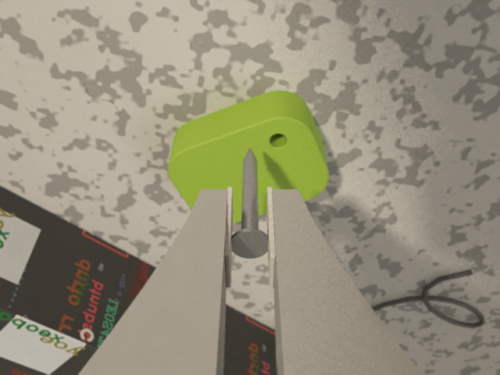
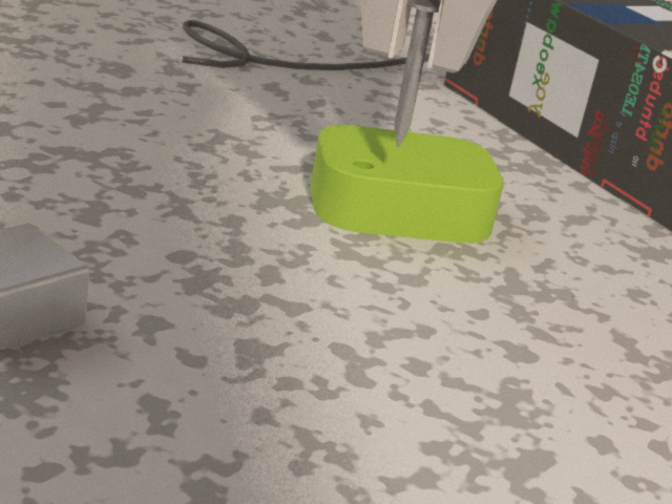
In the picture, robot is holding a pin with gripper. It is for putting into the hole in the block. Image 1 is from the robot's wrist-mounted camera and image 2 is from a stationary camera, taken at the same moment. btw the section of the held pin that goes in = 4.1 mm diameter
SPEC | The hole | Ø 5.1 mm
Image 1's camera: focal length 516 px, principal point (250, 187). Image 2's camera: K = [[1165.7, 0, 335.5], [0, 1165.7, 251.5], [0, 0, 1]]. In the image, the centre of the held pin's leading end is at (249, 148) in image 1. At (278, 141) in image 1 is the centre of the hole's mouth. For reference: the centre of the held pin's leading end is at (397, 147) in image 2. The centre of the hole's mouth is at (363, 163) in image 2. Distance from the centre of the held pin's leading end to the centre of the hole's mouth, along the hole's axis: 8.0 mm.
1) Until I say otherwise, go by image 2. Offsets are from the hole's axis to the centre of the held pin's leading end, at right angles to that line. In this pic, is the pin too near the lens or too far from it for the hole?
Too near

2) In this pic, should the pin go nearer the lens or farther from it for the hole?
Farther
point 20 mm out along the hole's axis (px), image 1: (281, 186)
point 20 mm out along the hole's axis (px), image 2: (378, 87)
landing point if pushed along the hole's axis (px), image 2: (391, 177)
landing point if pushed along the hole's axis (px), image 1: (249, 131)
